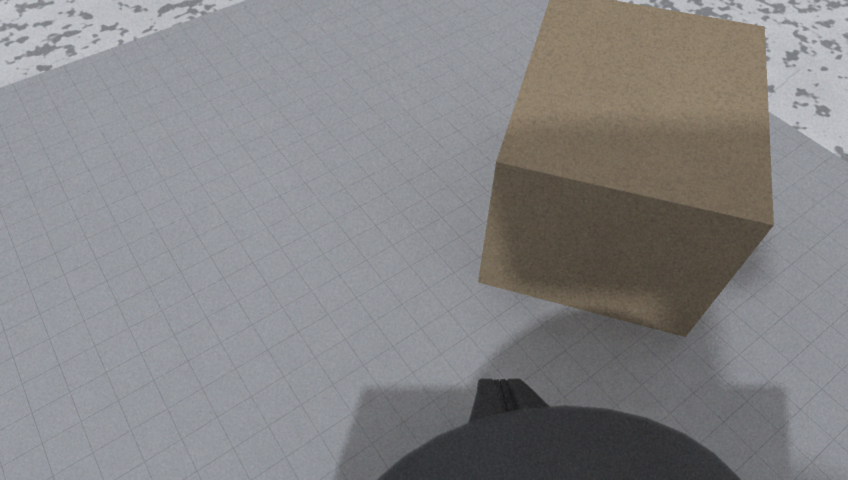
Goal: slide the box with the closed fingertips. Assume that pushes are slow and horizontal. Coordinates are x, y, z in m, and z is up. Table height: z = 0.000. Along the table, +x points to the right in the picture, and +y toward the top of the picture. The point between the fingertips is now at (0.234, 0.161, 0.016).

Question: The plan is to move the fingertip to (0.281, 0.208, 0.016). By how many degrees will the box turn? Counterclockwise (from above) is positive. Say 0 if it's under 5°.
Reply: 18

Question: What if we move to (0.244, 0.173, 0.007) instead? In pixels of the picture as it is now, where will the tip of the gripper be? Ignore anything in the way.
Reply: (528, 363)

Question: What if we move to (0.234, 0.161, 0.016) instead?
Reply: (498, 391)

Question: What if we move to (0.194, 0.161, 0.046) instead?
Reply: (323, 335)

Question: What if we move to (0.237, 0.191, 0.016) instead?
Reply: (502, 289)

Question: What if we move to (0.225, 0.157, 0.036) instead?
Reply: (468, 375)

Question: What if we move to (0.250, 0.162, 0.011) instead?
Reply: (559, 397)

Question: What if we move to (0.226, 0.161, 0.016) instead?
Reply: (466, 391)
